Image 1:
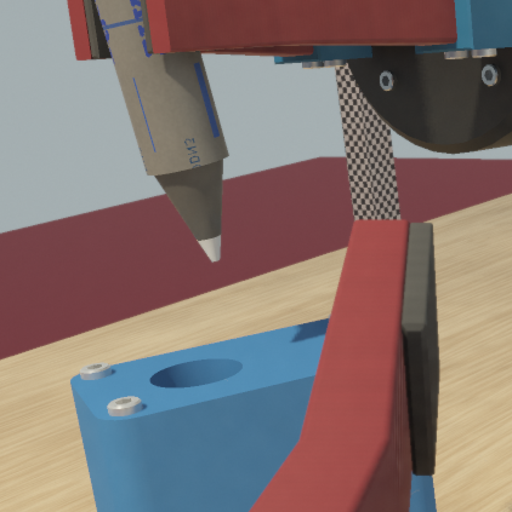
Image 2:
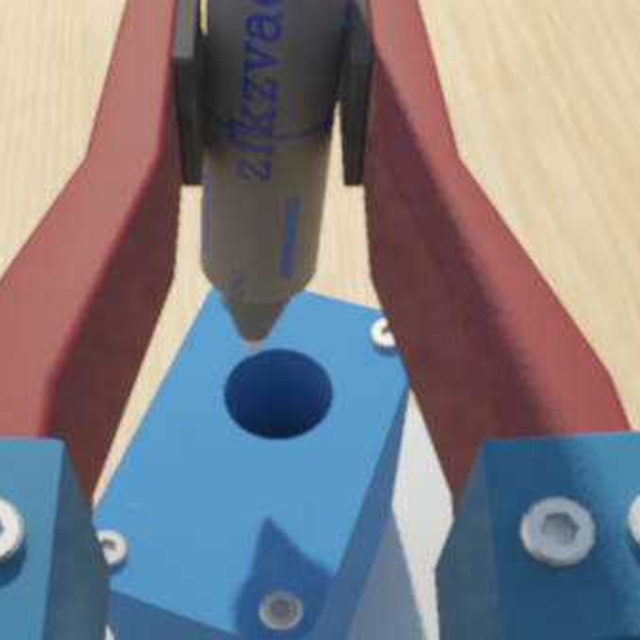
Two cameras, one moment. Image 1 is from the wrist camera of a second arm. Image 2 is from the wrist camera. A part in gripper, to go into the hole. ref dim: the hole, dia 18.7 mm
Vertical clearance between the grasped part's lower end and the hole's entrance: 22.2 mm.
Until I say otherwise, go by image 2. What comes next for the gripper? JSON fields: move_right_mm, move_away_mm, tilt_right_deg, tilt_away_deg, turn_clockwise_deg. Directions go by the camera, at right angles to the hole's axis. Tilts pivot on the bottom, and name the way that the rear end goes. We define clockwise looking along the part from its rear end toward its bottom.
{"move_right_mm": 3.8, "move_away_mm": 6.4, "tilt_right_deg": -5, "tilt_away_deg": -5, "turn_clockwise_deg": 0}

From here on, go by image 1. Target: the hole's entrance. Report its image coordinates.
(196, 372)

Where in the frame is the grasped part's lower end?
(215, 260)

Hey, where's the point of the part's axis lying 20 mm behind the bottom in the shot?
(187, 162)

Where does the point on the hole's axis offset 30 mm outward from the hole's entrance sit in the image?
(171, 228)

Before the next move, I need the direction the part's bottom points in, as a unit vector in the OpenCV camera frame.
[0.20, 0.93, 0.30]

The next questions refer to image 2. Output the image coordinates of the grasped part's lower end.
(252, 350)

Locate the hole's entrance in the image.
(278, 393)

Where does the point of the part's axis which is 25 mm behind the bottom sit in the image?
(260, 231)

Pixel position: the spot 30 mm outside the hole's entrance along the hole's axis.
(274, 284)

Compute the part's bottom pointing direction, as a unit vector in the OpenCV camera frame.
[-0.06, 0.80, 0.59]

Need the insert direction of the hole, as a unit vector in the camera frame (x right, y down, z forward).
[0.02, 0.75, 0.66]

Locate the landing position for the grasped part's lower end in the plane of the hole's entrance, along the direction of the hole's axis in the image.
(257, 426)

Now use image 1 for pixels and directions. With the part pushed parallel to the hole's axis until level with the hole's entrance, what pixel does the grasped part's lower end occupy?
(233, 366)
